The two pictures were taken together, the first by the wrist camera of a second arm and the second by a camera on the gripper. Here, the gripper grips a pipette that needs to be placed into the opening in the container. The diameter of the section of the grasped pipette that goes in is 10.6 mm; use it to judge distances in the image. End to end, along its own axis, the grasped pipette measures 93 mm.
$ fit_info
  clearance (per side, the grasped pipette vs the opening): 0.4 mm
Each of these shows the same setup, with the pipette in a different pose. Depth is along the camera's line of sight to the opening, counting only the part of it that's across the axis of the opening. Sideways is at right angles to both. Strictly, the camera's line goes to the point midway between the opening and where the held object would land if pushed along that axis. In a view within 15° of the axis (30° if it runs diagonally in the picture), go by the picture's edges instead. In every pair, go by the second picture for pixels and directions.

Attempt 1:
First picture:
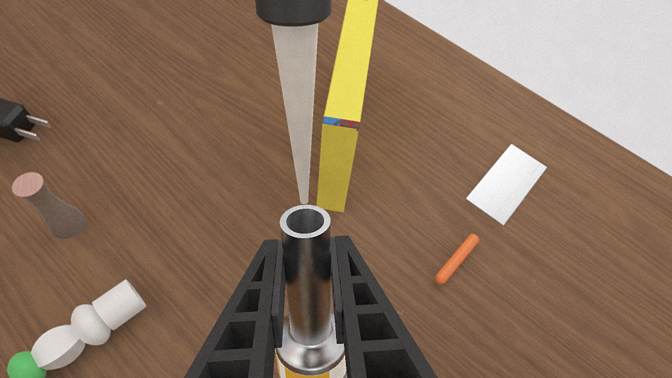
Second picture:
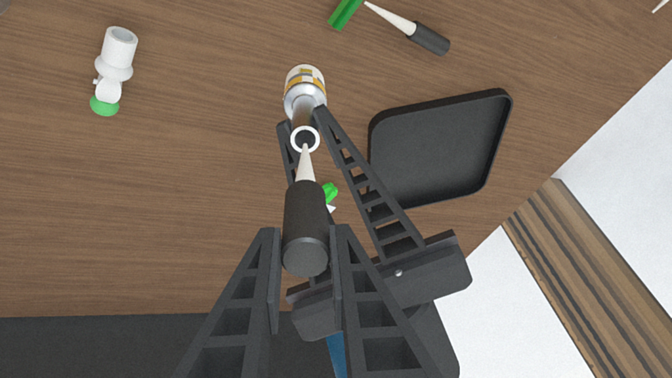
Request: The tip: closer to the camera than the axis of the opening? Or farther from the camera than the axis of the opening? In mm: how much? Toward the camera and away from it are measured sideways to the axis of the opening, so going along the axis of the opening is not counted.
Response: 0.0 mm
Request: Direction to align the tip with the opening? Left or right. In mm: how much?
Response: 0.0 mm
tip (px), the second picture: (305, 145)
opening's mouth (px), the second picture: (305, 139)
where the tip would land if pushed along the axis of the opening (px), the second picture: (305, 139)

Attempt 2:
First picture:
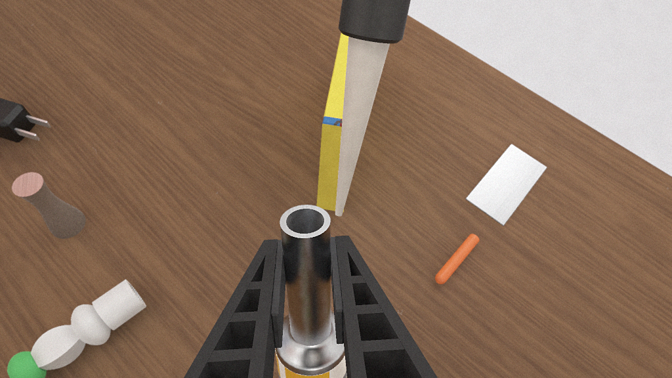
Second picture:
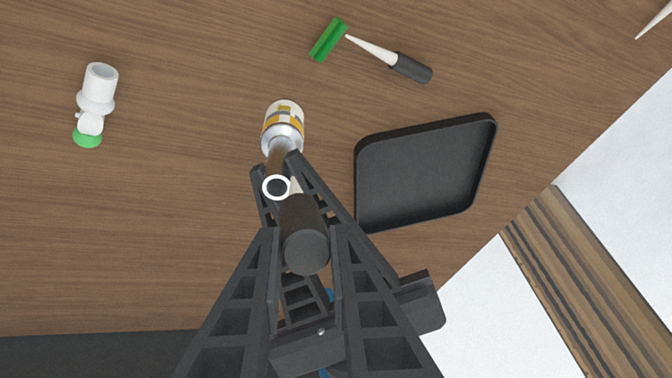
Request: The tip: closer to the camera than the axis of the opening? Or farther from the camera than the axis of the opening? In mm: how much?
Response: closer, 6.7 mm
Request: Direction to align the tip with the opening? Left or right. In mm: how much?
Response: left, 7.8 mm
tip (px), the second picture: (292, 177)
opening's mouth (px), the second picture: (276, 187)
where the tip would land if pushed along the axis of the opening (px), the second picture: (292, 177)

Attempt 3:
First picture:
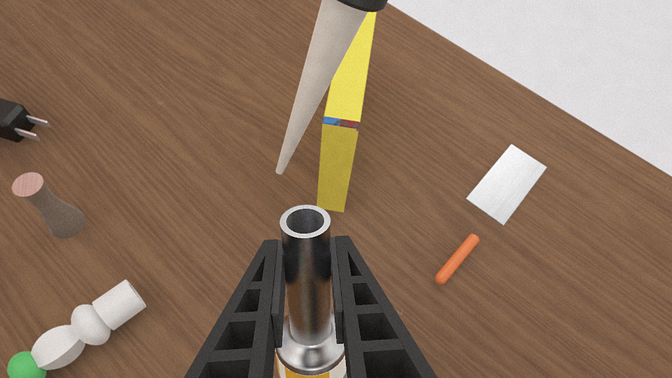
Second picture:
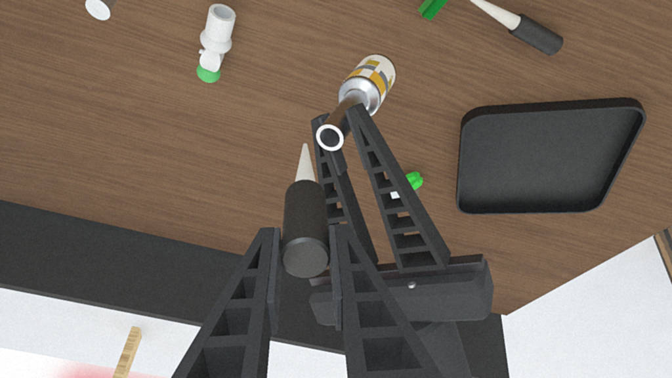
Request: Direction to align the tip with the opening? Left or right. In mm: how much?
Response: right, 7.8 mm
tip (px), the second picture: (305, 145)
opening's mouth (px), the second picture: (329, 137)
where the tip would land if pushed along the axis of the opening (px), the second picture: (315, 132)

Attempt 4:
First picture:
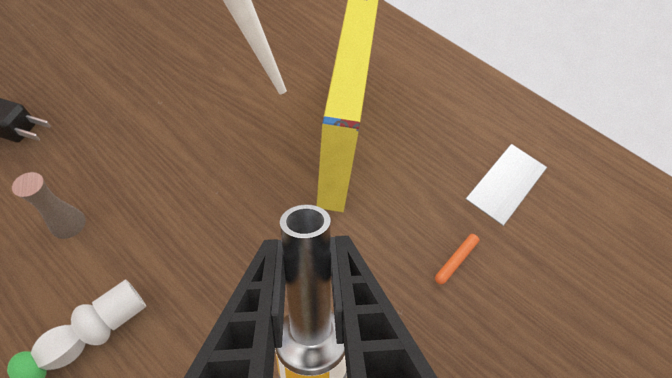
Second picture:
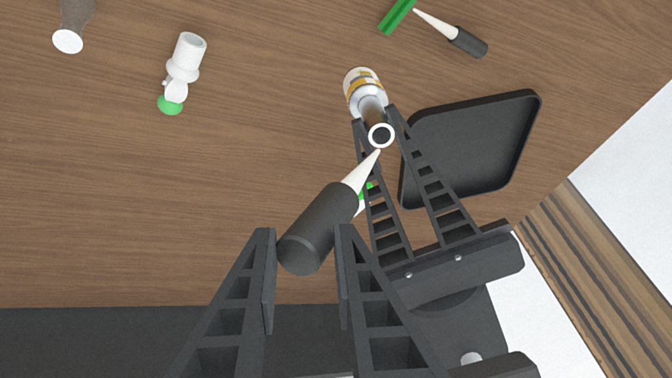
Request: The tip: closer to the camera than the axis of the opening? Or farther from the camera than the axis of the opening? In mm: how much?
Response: closer, 9.6 mm
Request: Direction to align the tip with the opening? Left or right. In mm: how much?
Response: right, 4.5 mm
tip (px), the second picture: (378, 150)
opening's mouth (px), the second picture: (381, 135)
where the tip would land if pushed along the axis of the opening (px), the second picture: (368, 124)

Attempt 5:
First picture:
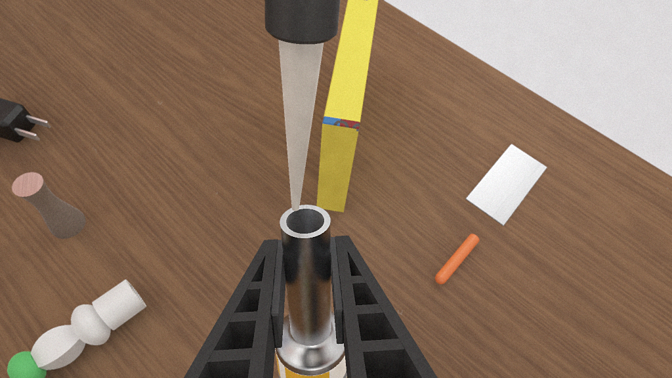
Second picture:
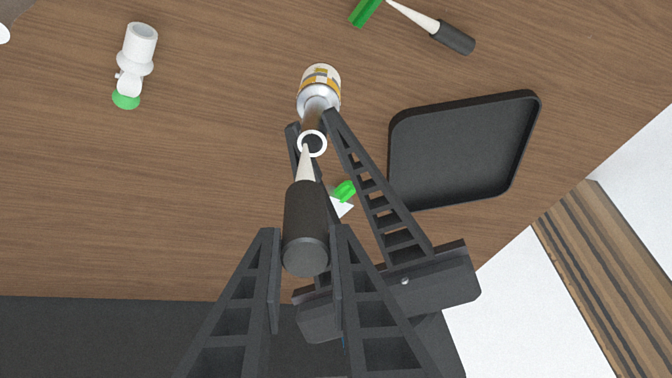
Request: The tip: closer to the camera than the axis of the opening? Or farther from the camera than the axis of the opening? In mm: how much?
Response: 0.0 mm
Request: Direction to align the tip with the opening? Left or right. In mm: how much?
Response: right, 3.3 mm
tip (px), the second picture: (305, 145)
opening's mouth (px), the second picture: (312, 143)
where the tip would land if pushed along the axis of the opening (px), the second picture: (305, 142)
